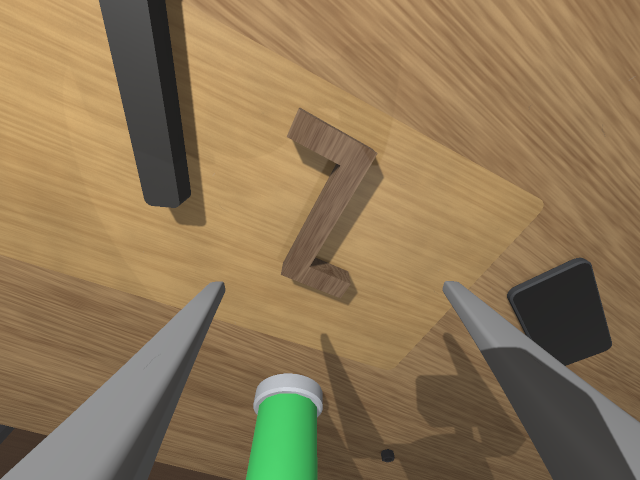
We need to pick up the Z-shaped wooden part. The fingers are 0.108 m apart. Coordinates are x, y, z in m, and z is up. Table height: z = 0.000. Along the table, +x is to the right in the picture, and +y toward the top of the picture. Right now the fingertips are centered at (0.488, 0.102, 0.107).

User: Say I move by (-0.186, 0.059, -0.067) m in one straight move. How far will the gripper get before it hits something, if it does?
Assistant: All the way
